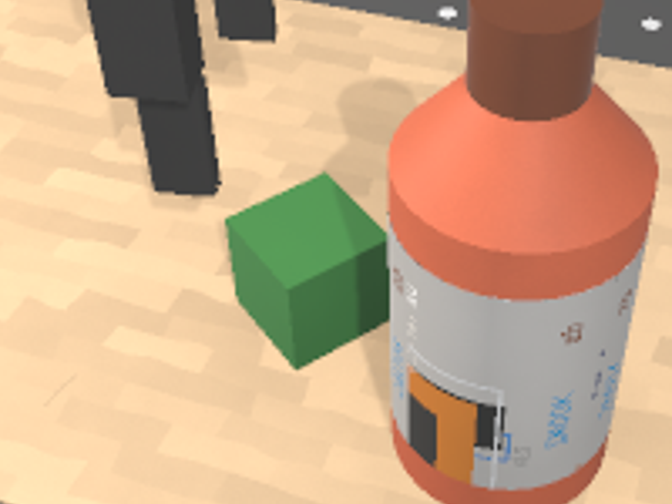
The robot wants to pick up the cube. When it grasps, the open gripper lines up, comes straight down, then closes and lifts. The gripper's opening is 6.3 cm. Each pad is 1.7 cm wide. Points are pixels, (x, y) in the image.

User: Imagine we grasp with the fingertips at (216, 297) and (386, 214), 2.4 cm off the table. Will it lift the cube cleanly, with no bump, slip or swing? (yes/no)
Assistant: yes
